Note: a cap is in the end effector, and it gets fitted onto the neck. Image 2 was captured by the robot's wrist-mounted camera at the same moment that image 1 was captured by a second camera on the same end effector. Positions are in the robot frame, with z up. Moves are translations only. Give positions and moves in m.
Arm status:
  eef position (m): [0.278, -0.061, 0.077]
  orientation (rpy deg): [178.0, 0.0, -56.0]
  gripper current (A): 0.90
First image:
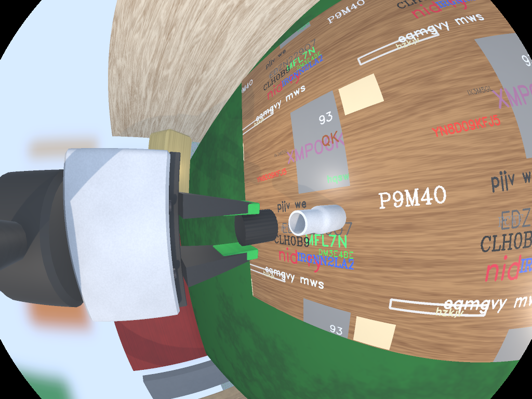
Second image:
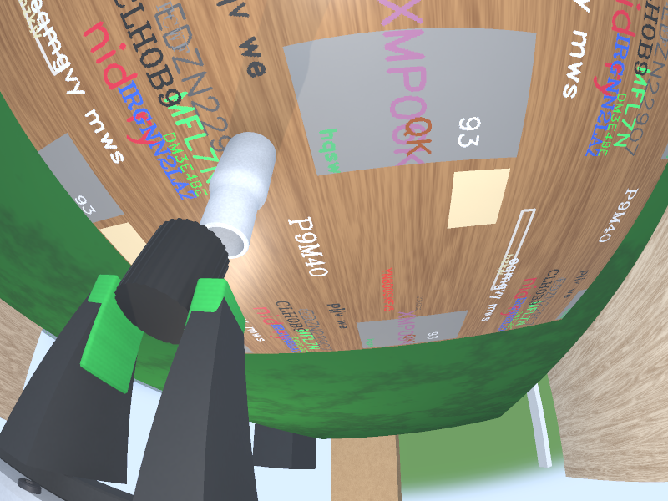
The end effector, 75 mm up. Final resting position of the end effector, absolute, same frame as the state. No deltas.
[0.278, -0.061, 0.152]
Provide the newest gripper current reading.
0.90 A
